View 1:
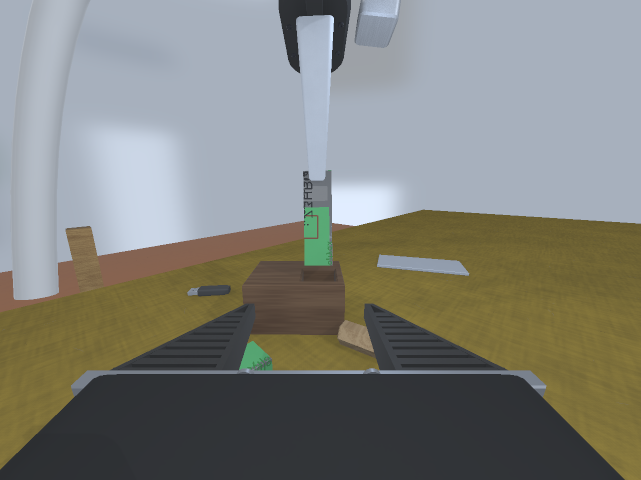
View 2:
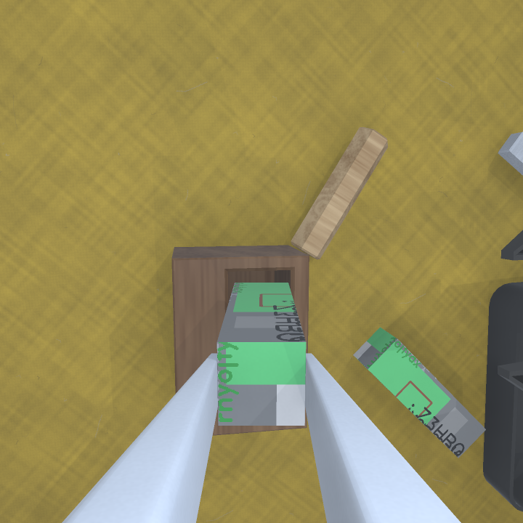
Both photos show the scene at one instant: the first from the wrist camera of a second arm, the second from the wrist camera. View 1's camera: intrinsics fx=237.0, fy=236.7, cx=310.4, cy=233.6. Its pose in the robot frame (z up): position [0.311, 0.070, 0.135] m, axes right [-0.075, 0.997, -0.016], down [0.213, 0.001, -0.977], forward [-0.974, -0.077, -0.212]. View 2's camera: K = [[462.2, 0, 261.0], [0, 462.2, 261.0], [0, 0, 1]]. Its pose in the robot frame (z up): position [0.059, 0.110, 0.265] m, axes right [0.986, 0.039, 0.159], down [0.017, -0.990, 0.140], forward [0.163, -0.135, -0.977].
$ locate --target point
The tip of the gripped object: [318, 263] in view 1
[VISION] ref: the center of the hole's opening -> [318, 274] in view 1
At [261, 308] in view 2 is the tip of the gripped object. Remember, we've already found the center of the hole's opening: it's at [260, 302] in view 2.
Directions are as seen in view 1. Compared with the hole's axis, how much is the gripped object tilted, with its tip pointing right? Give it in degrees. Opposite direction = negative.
0

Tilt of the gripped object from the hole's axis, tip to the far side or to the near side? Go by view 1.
near side

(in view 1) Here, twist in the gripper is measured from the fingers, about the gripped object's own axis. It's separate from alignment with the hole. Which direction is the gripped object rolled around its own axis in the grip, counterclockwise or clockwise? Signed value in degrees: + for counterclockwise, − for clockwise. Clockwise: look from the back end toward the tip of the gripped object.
0
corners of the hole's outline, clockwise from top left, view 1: [303, 268], [333, 268], [335, 280], [301, 280]
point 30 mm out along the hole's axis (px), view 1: [318, 244]
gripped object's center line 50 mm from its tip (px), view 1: [317, 210]
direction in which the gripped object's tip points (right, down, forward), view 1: [0.01, 1.00, 0.05]
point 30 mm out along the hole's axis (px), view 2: [271, 318]
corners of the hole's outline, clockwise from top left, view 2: [228, 272], [291, 270], [290, 331], [228, 334]
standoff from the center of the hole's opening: 11 mm
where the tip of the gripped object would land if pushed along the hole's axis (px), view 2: [257, 302]
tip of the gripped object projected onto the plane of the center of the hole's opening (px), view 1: [318, 274]

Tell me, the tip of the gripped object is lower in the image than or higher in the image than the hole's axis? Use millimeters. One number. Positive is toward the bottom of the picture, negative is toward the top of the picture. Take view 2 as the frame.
0
